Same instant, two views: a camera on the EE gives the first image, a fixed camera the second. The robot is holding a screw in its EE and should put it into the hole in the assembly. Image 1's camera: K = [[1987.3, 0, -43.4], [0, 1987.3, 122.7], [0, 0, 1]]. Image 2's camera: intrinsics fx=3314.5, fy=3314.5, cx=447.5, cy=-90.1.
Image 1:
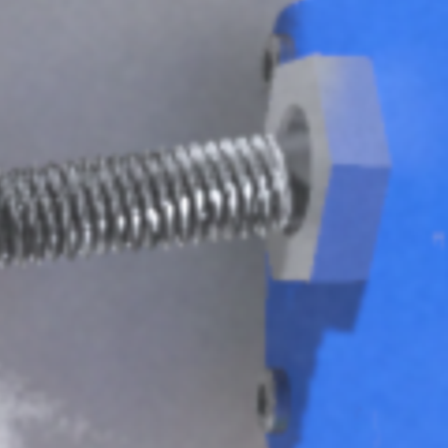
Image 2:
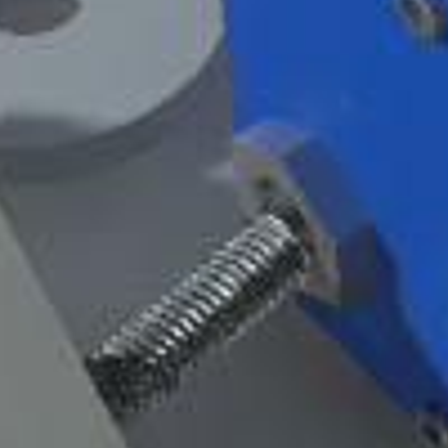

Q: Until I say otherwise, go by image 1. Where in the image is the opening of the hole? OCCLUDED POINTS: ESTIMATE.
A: [291, 170]
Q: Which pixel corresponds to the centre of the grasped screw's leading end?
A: [275, 183]
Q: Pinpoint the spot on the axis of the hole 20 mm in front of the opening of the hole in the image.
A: [36, 161]
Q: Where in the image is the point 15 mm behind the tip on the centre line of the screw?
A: [89, 207]
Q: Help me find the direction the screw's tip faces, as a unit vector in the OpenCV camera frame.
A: [0.98, -0.12, 0.14]
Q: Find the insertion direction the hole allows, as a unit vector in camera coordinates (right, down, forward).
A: [0.99, 0.04, 0.13]
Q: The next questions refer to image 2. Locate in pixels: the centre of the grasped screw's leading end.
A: [286, 245]
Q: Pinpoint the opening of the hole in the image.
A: [285, 223]
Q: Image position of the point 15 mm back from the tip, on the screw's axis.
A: [175, 336]
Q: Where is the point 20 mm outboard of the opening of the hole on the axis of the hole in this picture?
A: [115, 327]
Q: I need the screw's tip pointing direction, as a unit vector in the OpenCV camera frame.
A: [0.68, -0.53, 0.51]
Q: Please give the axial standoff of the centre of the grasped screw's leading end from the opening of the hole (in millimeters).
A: 0.7 mm
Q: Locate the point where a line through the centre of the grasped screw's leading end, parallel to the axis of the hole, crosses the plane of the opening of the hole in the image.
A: [292, 242]
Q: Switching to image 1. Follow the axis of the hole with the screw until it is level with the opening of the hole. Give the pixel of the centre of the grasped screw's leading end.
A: [284, 183]
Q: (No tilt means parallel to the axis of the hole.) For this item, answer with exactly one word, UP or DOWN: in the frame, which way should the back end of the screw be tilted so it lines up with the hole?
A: UP
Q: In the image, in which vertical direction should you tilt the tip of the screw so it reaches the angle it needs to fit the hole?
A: Down
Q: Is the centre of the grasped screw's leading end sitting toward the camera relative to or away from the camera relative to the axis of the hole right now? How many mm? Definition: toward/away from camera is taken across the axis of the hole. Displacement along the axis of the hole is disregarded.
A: Away, 1.9 mm
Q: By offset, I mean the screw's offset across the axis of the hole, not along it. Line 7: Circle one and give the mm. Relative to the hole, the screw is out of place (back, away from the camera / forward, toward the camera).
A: Back, away from the camera, 1.9 mm
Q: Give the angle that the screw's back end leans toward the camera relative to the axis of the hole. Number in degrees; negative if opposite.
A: 1
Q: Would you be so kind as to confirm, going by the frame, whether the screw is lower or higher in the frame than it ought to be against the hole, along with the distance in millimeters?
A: Lower, 1.1 mm
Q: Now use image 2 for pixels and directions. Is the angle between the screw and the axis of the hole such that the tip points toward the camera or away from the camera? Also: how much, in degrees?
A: Away, 6°
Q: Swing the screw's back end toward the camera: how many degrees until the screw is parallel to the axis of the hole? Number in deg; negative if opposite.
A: -6
